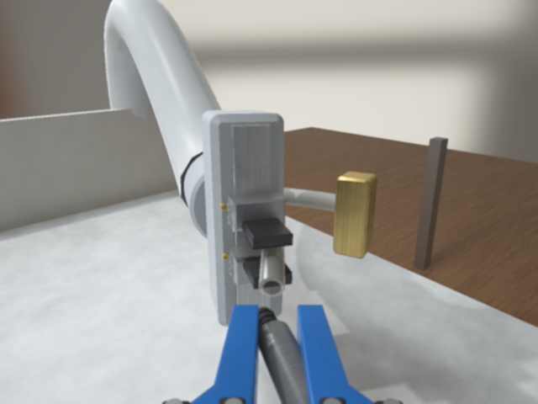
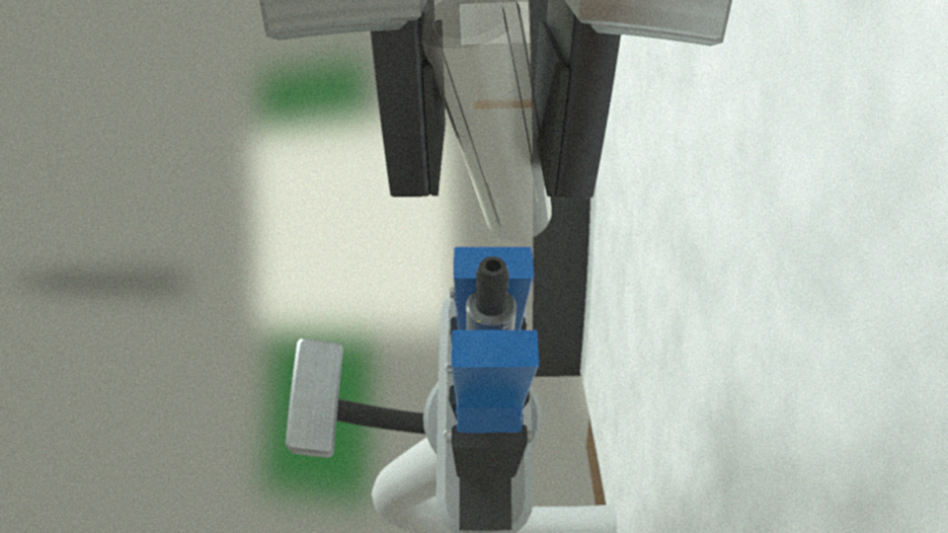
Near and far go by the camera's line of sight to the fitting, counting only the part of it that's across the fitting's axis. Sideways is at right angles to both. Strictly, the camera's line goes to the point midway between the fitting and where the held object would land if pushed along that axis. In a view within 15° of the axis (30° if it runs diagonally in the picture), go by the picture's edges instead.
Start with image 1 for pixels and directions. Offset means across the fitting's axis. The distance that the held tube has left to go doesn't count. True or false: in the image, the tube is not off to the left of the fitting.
True

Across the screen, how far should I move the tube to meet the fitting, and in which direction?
9.0 mm to the left

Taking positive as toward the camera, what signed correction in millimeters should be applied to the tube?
+8.3 mm

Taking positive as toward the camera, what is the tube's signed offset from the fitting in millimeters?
-8.3 mm

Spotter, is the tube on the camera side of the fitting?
No

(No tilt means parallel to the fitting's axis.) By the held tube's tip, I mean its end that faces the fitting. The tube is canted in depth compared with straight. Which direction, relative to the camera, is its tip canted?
Away from the camera

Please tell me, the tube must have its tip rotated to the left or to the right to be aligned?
To the right.

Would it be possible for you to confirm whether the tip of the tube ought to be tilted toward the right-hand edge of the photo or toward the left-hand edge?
It ought to be tilted toward the right-hand edge.

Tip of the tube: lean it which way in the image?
Right
